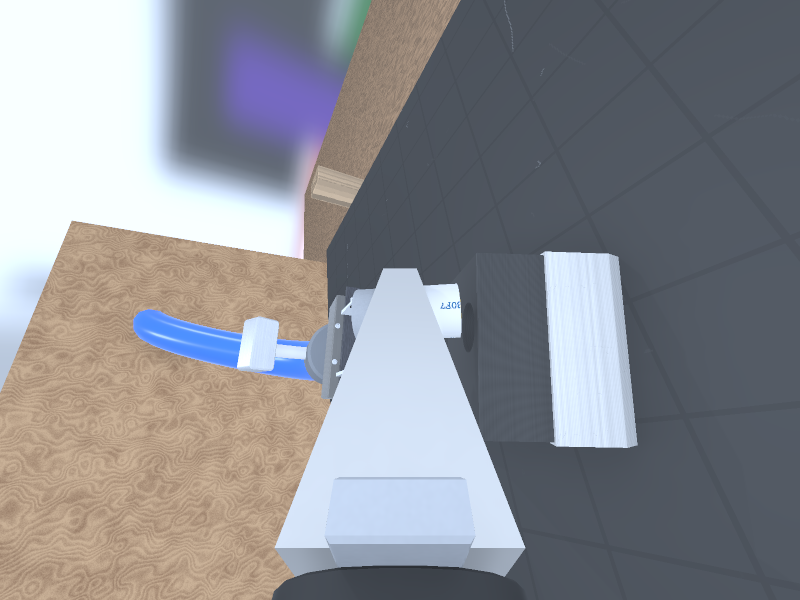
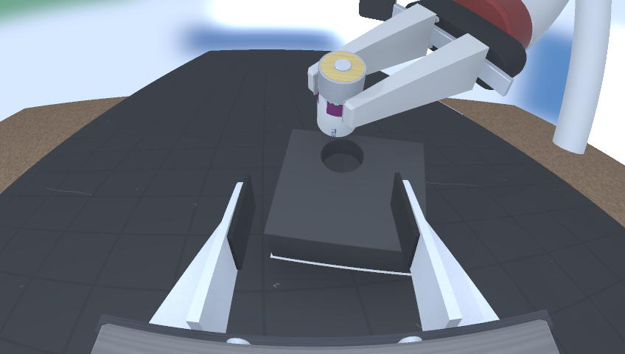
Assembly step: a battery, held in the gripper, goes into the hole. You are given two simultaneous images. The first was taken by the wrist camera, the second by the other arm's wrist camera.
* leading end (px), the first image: (459, 310)
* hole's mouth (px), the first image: (467, 327)
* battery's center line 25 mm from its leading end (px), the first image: (407, 313)
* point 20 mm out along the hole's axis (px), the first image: (431, 326)
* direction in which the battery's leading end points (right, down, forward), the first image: [0.99, -0.06, -0.11]
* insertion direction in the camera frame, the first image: [1.00, 0.03, 0.02]
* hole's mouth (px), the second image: (342, 155)
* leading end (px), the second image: (336, 120)
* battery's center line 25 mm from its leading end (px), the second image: (339, 96)
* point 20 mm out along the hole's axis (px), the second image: (343, 133)
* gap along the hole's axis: 9.4 mm
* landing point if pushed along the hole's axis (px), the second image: (336, 130)
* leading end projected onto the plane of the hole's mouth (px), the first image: (478, 311)
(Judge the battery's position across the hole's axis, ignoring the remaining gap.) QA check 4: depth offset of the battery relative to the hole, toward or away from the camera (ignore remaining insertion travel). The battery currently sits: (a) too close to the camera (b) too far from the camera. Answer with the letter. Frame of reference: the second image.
b
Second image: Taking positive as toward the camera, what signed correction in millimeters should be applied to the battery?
+21.2 mm
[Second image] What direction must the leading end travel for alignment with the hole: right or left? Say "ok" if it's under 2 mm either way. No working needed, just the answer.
right
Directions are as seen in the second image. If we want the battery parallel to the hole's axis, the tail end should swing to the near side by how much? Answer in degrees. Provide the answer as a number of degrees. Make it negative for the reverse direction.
-9
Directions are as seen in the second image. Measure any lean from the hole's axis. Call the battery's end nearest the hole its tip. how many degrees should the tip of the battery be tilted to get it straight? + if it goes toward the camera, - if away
+9°
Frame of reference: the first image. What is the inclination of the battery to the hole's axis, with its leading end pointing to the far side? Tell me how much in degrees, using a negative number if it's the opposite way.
-8
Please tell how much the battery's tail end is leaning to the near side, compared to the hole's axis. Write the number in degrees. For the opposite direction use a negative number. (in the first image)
-8
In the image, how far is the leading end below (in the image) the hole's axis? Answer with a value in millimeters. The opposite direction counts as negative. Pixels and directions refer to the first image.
-8.5
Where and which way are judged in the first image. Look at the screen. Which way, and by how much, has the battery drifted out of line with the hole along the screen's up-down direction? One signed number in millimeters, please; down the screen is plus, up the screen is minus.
-8.5 mm
